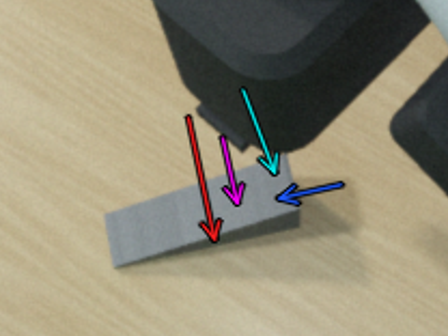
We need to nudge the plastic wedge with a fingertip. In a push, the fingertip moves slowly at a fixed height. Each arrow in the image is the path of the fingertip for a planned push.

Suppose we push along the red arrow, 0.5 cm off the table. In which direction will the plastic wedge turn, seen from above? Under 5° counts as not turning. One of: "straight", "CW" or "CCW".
CCW
